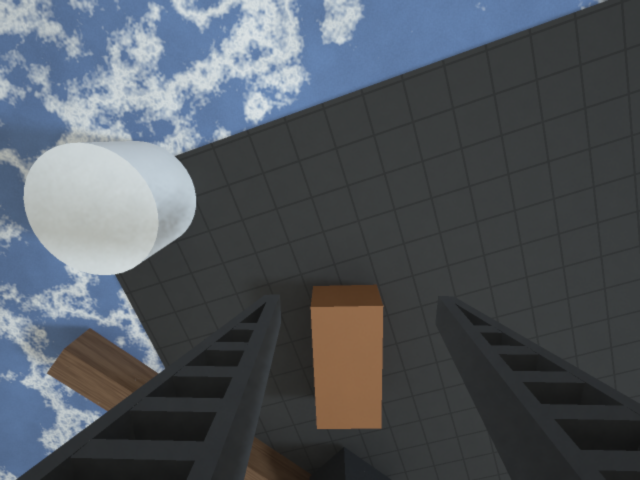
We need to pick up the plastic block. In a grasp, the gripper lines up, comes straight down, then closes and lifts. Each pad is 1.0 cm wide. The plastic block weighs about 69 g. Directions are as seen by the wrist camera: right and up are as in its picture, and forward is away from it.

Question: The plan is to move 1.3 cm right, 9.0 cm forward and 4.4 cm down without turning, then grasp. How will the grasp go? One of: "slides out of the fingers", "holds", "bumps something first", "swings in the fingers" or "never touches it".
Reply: bumps something first
